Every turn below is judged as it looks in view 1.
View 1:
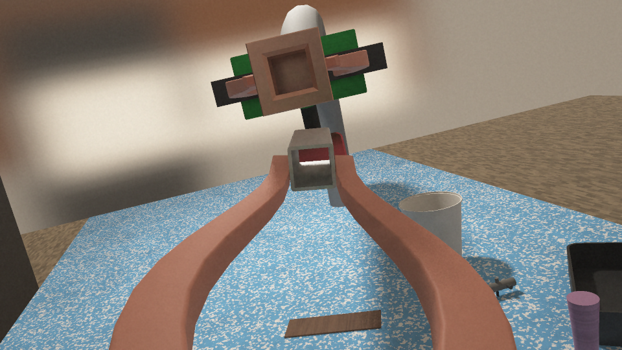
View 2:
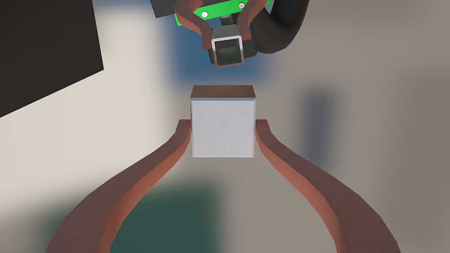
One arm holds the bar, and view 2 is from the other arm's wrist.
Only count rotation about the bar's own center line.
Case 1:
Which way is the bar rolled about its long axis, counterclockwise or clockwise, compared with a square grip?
Counterclockwise
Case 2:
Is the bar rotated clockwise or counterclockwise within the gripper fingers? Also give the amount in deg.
Counterclockwise, 5°
